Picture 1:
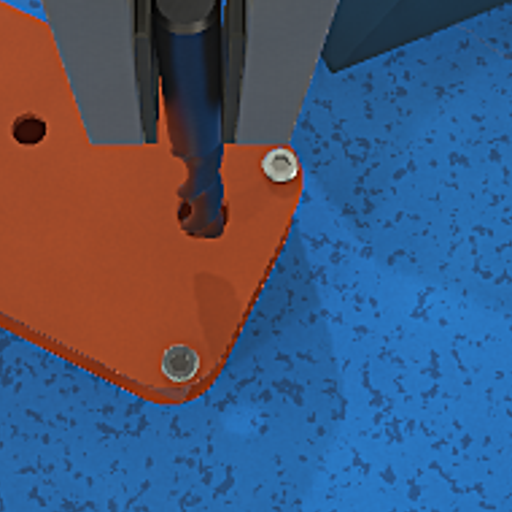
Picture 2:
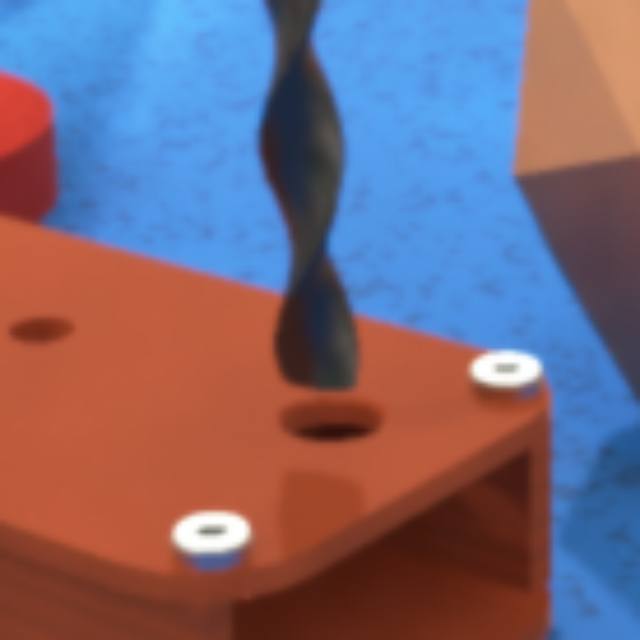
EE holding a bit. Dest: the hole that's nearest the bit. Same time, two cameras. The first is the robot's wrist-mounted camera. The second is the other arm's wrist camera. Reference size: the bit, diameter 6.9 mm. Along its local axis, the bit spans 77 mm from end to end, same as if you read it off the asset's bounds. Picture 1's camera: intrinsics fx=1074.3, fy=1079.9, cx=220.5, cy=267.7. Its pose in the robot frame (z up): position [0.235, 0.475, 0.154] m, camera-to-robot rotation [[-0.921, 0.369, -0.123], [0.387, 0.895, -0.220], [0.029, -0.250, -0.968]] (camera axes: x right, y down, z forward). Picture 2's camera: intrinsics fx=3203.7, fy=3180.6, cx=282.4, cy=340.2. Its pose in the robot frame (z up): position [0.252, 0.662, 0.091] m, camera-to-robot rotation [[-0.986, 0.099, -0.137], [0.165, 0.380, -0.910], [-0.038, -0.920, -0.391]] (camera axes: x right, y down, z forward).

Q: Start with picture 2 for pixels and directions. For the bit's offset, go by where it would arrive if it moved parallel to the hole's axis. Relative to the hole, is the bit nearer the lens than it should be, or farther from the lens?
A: Nearer
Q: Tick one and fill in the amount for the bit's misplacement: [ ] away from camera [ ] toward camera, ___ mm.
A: Toward camera, 3.8 mm
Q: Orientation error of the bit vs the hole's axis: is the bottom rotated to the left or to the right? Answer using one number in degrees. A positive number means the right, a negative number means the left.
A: 2
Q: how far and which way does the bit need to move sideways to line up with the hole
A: 1.1 mm right
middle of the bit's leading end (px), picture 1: (202,227)
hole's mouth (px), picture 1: (203,213)
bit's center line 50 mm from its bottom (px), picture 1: (193,108)
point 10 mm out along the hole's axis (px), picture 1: (203,194)
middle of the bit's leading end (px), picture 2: (318,381)
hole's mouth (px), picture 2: (333,418)
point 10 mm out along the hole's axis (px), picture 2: (329,306)
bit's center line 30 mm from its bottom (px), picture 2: (292,27)
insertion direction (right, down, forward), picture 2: [0.04, 0.92, 0.39]
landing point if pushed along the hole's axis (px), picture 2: (320,437)
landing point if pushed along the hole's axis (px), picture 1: (202,236)
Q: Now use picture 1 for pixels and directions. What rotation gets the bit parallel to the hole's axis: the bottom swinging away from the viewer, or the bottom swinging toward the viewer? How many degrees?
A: toward, 1°
